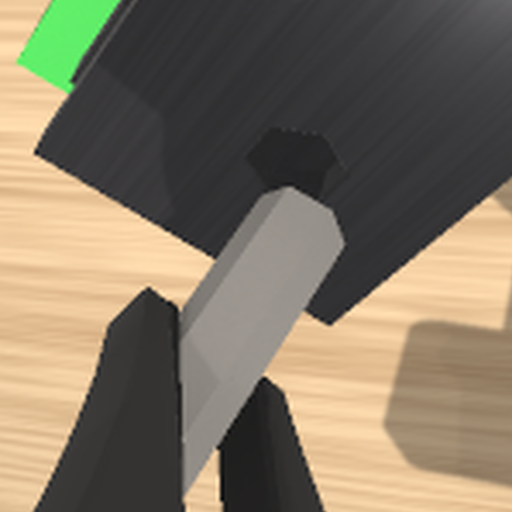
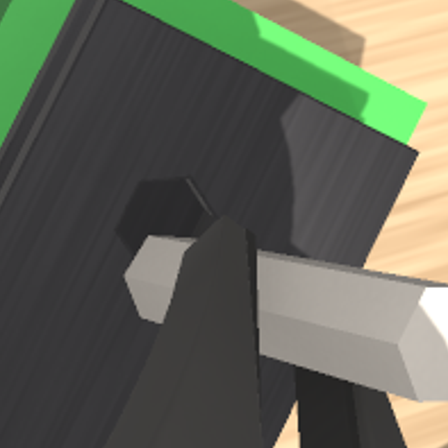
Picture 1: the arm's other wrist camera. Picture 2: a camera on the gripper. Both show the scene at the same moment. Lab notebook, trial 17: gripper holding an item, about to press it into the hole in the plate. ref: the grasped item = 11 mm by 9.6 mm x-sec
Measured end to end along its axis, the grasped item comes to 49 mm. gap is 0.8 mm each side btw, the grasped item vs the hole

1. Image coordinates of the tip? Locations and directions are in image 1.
(302, 220)
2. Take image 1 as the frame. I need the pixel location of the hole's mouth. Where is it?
(295, 166)
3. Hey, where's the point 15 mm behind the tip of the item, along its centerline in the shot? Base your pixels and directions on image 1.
(236, 318)
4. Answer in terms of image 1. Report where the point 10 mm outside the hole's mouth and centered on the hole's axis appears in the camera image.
(278, 224)
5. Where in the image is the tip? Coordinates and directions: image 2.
(165, 277)
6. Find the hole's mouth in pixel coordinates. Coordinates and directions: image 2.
(167, 223)
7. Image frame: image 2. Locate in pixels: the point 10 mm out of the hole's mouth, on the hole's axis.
(185, 243)
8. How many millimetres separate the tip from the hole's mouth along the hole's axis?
11.7 mm
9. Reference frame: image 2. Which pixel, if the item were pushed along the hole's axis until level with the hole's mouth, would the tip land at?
(144, 251)
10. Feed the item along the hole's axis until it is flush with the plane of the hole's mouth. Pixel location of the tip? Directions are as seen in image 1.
(321, 151)
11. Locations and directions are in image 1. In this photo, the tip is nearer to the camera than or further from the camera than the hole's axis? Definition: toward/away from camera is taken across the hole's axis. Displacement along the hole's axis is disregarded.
Nearer
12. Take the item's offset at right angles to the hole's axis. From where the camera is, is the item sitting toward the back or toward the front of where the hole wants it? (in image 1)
front
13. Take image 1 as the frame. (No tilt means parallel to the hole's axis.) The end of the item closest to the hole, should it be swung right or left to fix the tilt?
It should be swung left.
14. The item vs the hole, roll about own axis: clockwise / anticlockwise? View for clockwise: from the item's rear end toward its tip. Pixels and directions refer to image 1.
Clockwise
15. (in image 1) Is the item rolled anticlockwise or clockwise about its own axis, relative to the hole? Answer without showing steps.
Clockwise
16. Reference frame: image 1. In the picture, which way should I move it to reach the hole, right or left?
left
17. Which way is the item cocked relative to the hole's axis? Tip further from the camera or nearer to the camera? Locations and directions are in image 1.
Nearer
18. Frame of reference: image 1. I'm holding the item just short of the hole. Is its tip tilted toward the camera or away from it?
Toward the camera.
